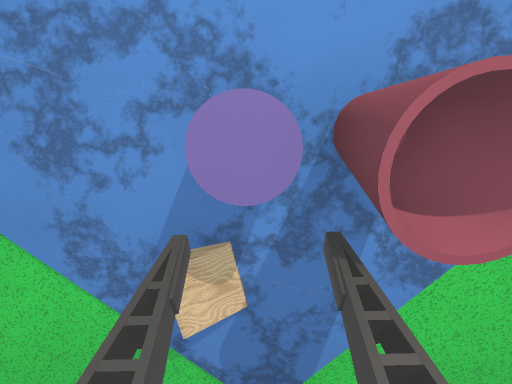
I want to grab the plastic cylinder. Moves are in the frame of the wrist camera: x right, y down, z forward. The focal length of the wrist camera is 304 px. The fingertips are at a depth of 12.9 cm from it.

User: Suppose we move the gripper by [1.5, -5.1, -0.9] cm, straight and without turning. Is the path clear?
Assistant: No.

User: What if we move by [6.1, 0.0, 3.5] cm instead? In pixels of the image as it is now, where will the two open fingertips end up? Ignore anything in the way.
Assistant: [317, 232] and [423, 229]

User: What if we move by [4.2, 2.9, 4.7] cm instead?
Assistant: [279, 279] and [378, 277]

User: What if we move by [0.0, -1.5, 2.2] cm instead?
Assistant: [199, 206] and [313, 203]

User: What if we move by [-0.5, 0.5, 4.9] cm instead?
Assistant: [198, 237] and [296, 235]

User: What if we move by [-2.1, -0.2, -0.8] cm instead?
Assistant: [133, 241] and [276, 238]

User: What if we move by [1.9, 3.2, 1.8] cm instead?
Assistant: [236, 302] and [353, 299]
